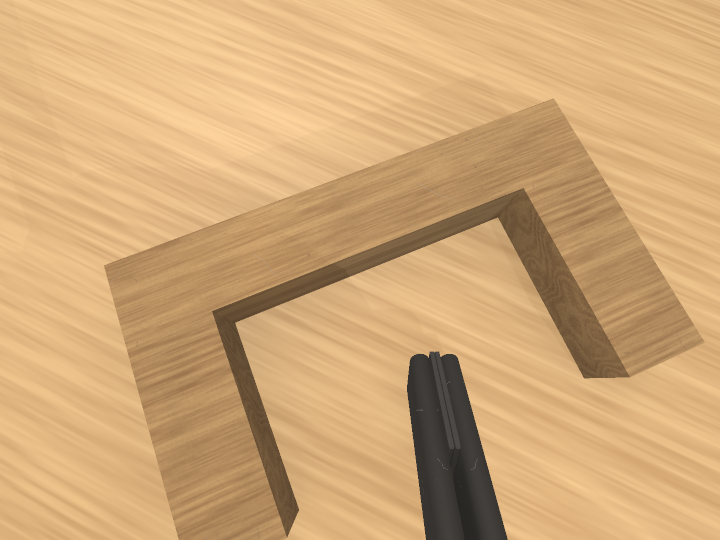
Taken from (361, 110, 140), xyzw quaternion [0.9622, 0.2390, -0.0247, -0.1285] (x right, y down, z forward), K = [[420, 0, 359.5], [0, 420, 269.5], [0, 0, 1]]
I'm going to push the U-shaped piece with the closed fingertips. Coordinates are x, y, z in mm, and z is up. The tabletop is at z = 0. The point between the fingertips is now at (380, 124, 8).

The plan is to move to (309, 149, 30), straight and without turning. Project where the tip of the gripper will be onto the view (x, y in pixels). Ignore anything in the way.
(260, 174)

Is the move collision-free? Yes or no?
No
